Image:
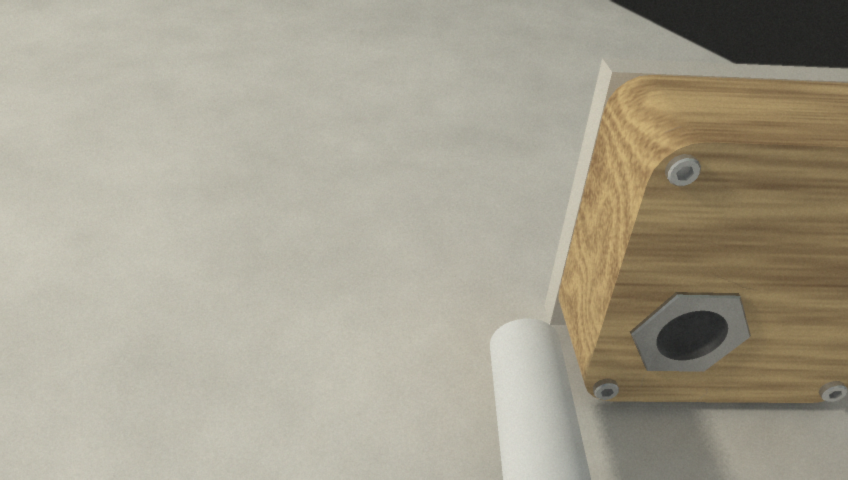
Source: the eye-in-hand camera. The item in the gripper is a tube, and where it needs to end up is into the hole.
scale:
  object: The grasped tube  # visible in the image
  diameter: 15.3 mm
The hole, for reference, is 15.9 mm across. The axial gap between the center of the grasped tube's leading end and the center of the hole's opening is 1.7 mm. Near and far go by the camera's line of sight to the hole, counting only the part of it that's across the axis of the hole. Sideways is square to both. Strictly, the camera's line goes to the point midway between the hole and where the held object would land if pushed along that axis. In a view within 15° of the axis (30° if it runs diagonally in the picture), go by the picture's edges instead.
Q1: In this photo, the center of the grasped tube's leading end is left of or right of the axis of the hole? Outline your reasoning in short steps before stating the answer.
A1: Tip at [524, 343], hole at [692, 336]
Gap along the axis ≈ 1.7 mm
Pushed straight in, it lands at [523, 338]
Its miss has a component of 158.9 px left
Scale that way ≈ 4.6 px/mm
Offset = 158.9 / 4.6 = 34.5 mm
Answer: Left
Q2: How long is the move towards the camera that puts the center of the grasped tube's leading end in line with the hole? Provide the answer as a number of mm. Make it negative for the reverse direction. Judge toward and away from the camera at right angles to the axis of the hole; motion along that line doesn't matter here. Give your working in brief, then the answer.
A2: Tip at [524, 343], hole at [692, 336]
Gap along the axis ≈ 1.7 mm
Pushed straight in, it lands at [523, 338]
Its miss has a component of 48.8 px closer to the camera
Scale that way ≈ 3.04 px/mm
Offset = 48.8 / 3.04 = 16.1 mm
Answer: -16.1
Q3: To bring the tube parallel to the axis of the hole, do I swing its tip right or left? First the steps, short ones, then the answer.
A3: Tip at [524, 343]
20 mm back along its center line: [536, 419]
If it were straight, that would be at [541, 419]
The difference has a component of 4.1 px left
At about 5.12 px/mm, that's 4.1 / 5.12 = 0.8 mm
Its rear end leans asin(0.8 / 20) = 2° that way, so its tip points right
Answer: Left
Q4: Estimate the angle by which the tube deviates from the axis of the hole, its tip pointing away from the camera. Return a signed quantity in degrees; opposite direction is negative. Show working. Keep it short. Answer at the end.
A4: If it were straight, the tube would be seen about 48° from end-on
It's seen about 47° from end-on
Its rear end leans 48 - 47 = 1° closer to the camera, so its tip points farther from the camera
Answer: 1
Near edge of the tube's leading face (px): [513, 320]
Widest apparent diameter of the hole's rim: 74 px
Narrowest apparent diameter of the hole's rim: 46 px
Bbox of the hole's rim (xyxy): [656, 310, 728, 360]
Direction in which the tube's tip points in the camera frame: [0.01, -0.60, 0.80]
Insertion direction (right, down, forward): [-0.04, -0.60, 0.80]
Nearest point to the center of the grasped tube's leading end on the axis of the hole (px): [694, 341]
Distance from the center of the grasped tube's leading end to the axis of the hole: 38.1 mm
